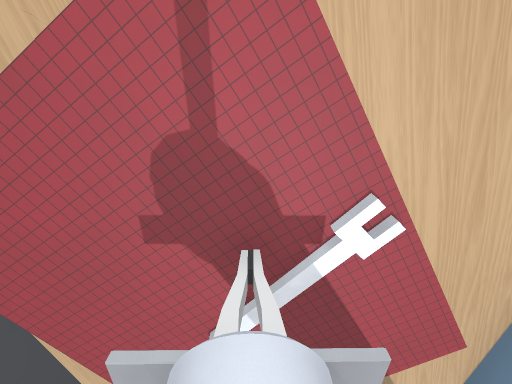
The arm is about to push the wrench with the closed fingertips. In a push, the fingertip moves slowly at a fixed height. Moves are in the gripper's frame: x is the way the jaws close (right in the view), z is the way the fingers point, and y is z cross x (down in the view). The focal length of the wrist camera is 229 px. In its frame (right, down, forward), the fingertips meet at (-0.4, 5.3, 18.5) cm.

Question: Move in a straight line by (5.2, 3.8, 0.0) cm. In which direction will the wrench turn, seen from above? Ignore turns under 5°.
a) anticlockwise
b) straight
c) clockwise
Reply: a

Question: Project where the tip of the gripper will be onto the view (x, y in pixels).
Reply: (309, 292)

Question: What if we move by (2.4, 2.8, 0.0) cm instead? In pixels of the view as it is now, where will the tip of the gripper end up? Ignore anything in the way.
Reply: (278, 283)

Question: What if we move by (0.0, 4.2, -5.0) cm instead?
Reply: (250, 355)
